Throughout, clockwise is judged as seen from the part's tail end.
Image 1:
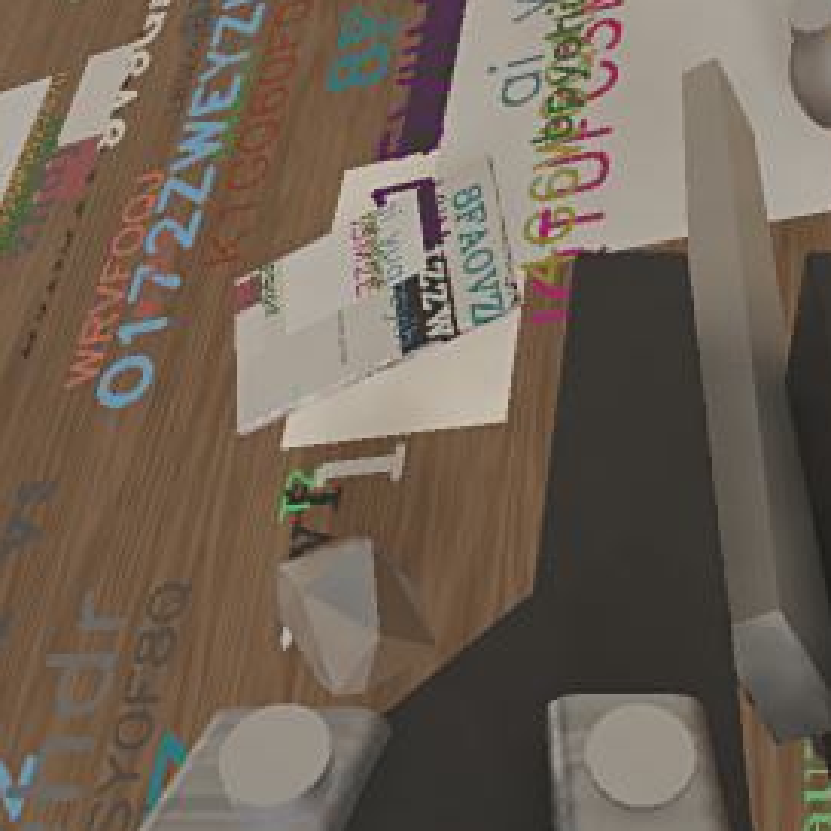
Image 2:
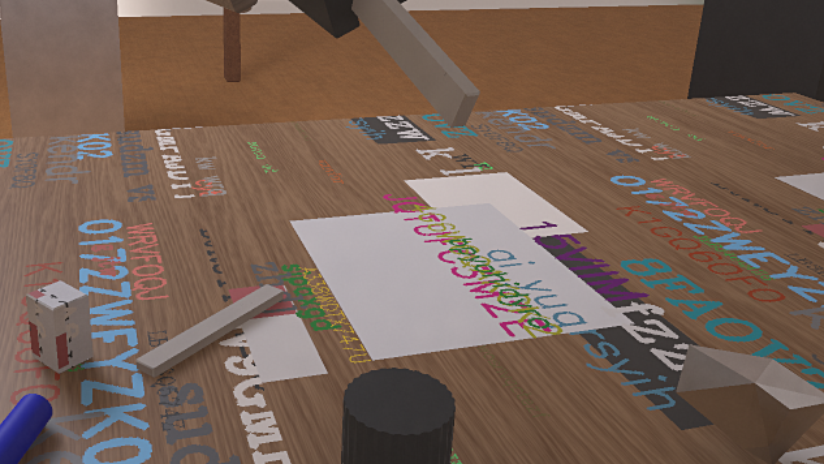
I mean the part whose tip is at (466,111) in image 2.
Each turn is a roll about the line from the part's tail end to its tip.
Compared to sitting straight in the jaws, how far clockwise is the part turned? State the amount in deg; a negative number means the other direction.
-27.8
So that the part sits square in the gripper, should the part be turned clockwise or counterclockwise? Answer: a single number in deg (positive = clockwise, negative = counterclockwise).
27.8
